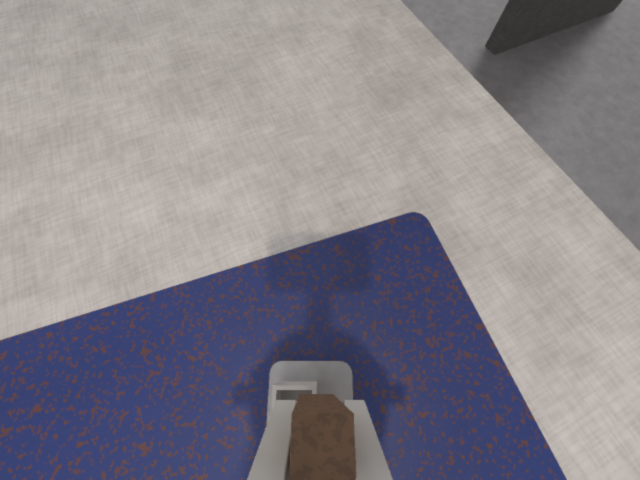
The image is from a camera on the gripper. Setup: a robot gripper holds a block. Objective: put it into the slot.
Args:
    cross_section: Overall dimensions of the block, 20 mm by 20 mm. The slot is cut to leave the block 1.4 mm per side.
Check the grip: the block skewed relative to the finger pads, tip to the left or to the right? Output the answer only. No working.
left
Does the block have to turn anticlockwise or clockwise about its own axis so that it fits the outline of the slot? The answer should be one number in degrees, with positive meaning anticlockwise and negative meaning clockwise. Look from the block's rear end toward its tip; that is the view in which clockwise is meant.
0
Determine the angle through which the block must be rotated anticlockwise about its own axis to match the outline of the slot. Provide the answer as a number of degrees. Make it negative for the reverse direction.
0
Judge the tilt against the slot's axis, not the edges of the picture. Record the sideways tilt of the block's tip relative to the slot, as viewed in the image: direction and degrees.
Left, 2°
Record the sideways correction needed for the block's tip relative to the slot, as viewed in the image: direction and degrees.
Right, 2°
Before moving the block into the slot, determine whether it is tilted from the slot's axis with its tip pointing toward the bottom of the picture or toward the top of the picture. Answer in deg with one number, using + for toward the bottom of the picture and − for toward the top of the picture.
2
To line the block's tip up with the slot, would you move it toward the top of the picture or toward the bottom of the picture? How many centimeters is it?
0.0 cm
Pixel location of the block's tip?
[316, 413]
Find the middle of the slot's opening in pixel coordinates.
[293, 410]
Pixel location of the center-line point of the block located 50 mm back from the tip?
[319, 428]
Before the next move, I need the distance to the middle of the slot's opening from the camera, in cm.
21.1 cm
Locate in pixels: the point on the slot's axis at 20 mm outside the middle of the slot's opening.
[290, 416]
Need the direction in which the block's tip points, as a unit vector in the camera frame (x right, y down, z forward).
[-0.03, 0.41, 0.91]
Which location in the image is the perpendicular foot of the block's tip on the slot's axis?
[291, 414]
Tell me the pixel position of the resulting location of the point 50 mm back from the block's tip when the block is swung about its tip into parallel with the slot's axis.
[314, 433]
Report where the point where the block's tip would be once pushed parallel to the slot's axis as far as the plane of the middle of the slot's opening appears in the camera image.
[316, 409]
